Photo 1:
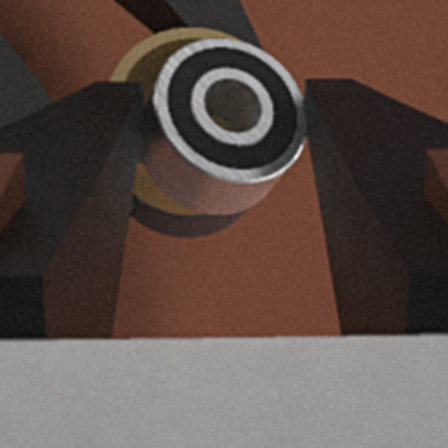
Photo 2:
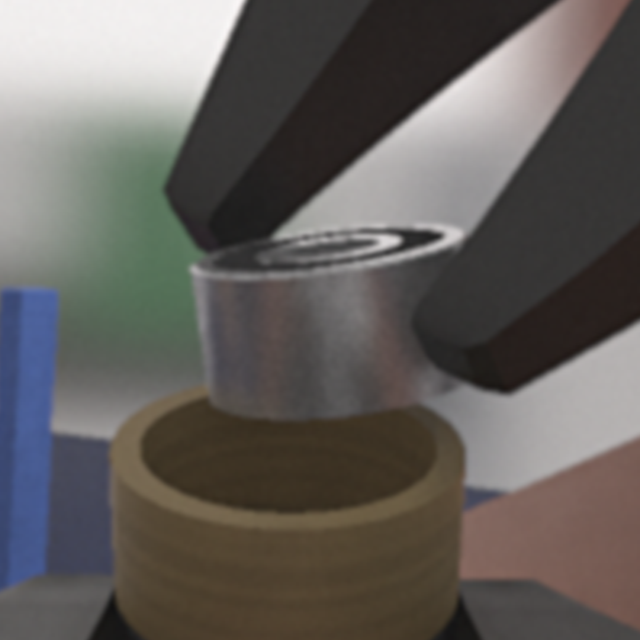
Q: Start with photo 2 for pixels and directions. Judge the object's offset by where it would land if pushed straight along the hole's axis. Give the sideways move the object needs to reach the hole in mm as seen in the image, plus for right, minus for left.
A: -4.7 mm
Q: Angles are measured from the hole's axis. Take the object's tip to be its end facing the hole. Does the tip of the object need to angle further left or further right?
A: Further left
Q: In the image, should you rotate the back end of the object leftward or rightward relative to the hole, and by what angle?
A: Rightward, 7.8°
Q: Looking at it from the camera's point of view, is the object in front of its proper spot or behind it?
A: behind
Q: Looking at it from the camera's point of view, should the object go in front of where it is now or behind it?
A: front
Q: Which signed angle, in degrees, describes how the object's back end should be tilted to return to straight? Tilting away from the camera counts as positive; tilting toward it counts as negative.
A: -8.5°
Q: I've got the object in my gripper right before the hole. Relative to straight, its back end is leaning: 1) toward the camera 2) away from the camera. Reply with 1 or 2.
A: 2
